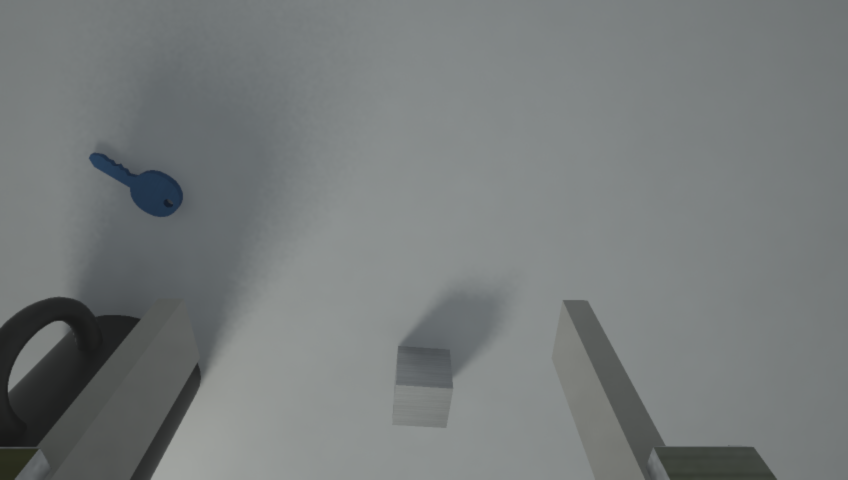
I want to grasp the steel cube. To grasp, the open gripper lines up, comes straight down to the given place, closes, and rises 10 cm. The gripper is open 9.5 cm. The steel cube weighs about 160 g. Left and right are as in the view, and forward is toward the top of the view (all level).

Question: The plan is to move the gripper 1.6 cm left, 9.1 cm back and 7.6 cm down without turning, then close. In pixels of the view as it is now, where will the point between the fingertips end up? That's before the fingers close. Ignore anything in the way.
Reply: (364, 373)

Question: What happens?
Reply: It's held firmly, and lifts cleanly.

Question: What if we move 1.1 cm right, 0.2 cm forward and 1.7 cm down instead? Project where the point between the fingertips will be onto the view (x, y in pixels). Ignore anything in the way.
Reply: (418, 283)

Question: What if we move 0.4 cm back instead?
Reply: (377, 337)

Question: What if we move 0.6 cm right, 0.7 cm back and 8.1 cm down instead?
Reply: (405, 216)

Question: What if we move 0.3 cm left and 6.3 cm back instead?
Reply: (376, 477)
